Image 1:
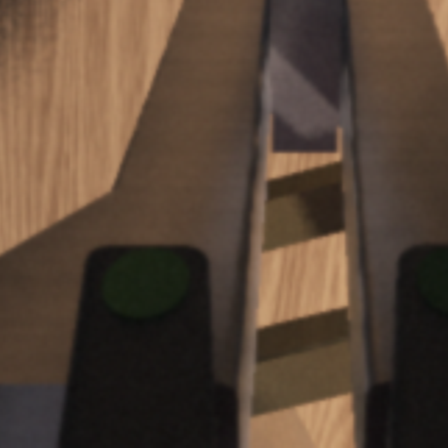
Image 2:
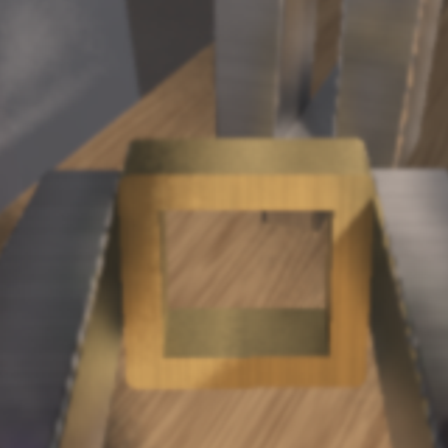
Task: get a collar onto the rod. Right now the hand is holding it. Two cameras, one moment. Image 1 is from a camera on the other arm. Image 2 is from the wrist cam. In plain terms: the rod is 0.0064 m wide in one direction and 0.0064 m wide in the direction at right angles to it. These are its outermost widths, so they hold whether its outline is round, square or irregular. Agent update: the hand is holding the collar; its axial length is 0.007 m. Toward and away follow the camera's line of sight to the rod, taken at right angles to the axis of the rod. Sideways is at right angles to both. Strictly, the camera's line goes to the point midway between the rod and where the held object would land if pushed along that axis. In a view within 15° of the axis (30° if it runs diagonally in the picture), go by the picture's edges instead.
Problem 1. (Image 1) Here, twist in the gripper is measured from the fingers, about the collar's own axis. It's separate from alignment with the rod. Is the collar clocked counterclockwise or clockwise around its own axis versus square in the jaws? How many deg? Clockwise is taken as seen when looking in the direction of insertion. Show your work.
Across its leading end, its midline runs from (200, 276) to (404, 223)
Square in the fingers, that would run from (200, 276) to (404, 223)
So it's rolled about 0°
Answer: 0 deg
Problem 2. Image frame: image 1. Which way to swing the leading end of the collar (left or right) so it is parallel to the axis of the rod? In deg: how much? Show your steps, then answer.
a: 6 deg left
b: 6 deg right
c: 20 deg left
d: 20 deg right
Leading end at (301, 250)
10 mm back along its center line: (333, 315)
If it were straight, that would be at (300, 319)
The difference has a component of 32.9 px right
At about 9.48 px/mm, that's 32.9 / 9.48 = 3.5 mm
Its rear end leans asin(3.5 / 10) = 20° that way, so its leading end points left
Answer: d
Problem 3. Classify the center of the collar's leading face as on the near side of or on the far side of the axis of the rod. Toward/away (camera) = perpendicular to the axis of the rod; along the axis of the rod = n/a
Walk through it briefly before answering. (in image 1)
Image 1: leading end at (301, 250), rod at (305, 133)
Image 2: leading end at (246, 240), rod at (288, 204)
Let g be the gap along the axis, d the offset away from image 1's camera, and s the offset to the right in image 1
s ≈ -0.4 mm
In image 1 it looks 11.1 mm out along the axis: 0.73 g - 0.68 d = 11.1
In image 2 it looks 5.0 mm out along the axis: 0.58 g + 0.74 d - 0.34 s = 5.0
Solving: g = 12.3 mm, d = -3.1 mm
Answer: Near side
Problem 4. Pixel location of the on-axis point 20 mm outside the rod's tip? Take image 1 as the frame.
(304, 278)
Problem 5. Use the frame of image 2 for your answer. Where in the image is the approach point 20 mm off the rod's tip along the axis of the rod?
(219, 317)
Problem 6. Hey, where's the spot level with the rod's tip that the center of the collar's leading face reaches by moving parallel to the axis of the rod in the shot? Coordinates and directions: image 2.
(286, 178)
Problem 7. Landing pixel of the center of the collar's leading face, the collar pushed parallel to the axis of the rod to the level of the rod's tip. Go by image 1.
(301, 157)
